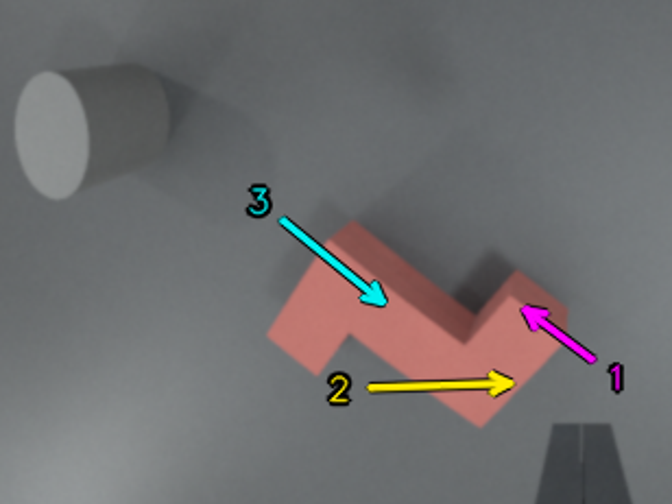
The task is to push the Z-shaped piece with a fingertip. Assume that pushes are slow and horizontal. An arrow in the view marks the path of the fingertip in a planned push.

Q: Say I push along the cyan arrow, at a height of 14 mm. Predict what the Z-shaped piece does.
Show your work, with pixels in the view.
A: The push goes from (283, 220) to (382, 302).
In the view, it goes mostly right.
The center of mass is at (414, 324).
The push's line passes through the center of mass.
Pushing right, through the center of mass, slides it with almost no turn.
Answer: It slides along with almost no turn.
